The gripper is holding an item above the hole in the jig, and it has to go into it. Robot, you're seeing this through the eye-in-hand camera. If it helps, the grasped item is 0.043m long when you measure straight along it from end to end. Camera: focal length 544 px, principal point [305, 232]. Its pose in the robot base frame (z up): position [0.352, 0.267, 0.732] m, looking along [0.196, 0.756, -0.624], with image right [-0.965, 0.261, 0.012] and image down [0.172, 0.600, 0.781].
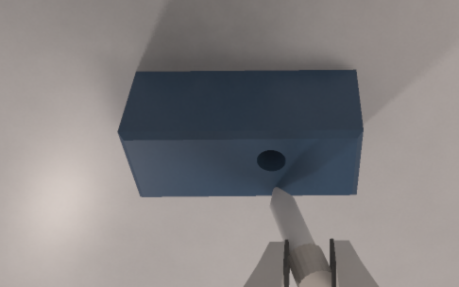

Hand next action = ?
Tilt the item's back end 16 degrees left and 8 degrees farther from the camera, pivoting on its leading end. Shift the item 2 mm left and 13 mm closer to the camera. Then push it straight in.
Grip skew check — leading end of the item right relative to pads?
no
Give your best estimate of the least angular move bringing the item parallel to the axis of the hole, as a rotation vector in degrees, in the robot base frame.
[-2, 18, 0]
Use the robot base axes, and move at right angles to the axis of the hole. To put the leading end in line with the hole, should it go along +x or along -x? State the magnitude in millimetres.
2 mm -x
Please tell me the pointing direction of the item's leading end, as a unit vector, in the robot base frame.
[0.31, 0.03, -0.95]
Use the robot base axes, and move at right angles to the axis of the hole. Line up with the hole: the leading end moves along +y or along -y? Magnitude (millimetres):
13 mm -y
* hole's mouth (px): [271, 160]
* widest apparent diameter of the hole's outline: 29 px
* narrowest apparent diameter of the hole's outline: 21 px
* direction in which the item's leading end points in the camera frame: [-0.30, -0.67, 0.68]
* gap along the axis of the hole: 0 mm
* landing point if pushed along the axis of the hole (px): [276, 188]
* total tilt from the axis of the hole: 18 degrees
